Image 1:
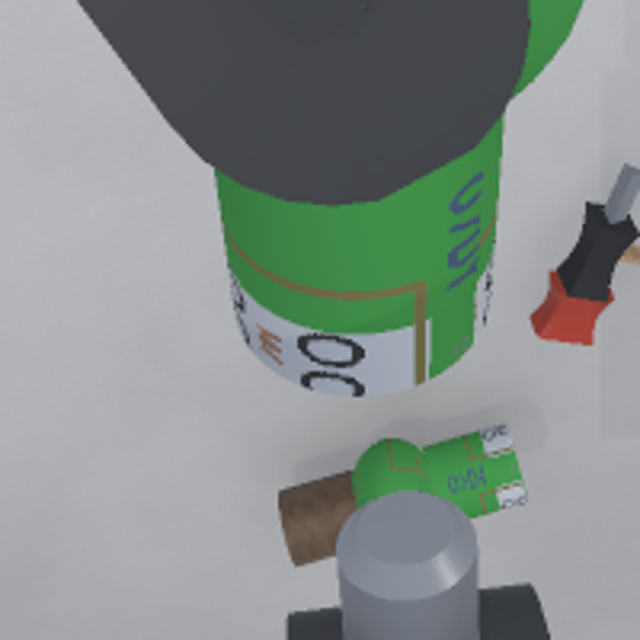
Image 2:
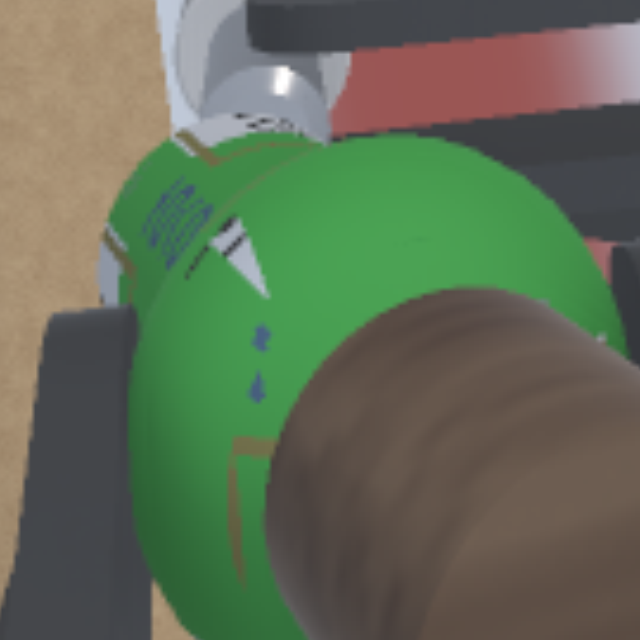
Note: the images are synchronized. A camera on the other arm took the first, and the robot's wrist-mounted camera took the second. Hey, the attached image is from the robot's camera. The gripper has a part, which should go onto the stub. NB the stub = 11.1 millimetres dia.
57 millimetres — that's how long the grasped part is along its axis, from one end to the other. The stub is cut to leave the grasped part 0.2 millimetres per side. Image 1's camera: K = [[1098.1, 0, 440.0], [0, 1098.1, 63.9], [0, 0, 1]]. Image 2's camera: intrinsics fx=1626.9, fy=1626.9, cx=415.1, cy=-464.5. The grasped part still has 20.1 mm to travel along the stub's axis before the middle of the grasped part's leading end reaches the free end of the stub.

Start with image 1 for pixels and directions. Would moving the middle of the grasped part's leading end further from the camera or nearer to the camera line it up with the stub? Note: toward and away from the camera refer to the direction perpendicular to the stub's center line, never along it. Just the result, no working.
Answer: nearer
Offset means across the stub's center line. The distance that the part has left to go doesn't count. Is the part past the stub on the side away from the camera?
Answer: Yes
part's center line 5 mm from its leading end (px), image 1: (361, 243)
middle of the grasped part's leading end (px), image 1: (363, 290)
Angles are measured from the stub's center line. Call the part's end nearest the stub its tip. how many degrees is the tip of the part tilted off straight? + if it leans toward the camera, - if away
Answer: -16°
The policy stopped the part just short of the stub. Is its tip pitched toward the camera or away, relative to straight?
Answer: Its tip is pitched away from the camera.
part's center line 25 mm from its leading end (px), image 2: (352, 376)
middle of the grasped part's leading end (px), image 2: (231, 252)
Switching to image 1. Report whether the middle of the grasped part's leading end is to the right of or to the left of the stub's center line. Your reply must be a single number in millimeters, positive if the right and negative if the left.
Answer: -2.3
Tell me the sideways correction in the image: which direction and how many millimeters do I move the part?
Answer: Right, 2.3 mm
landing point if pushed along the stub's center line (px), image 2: (235, 170)
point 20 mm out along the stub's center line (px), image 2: (265, 215)
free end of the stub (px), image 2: (264, 139)
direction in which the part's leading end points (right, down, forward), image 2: [-0.37, 0.13, 0.92]
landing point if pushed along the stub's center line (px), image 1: (376, 506)
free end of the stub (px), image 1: (406, 526)
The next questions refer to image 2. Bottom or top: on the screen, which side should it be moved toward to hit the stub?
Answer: top
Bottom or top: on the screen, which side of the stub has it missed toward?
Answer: bottom
